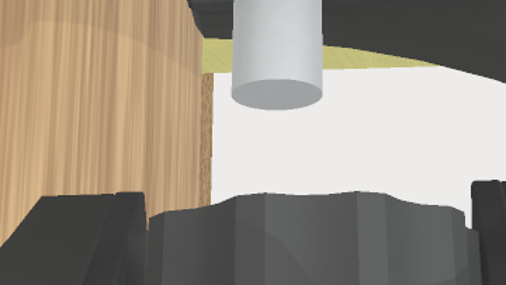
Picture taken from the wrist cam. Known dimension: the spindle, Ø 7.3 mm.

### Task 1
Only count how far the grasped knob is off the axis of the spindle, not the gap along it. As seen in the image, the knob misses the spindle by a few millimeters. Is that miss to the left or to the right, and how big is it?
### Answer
To the right, 2.3 mm

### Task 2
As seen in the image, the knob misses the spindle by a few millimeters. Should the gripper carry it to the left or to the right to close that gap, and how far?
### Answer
To the left, 2.3 mm

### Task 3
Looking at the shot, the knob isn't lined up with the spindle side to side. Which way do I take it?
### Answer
Left

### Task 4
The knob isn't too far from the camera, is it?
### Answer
Yes, it is.

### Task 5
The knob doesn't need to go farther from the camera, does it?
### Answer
No, it doesn't.
